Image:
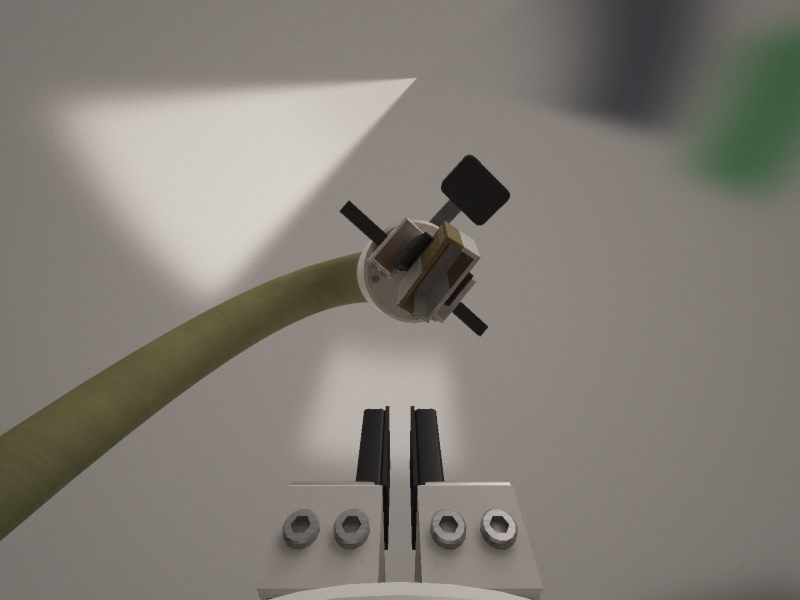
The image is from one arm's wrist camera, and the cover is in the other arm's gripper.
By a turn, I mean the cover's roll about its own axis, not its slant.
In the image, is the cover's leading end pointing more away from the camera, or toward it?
Toward
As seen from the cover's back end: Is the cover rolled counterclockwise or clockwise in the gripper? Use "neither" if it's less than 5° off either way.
Clockwise
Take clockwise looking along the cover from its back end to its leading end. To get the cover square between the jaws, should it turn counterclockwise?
Yes
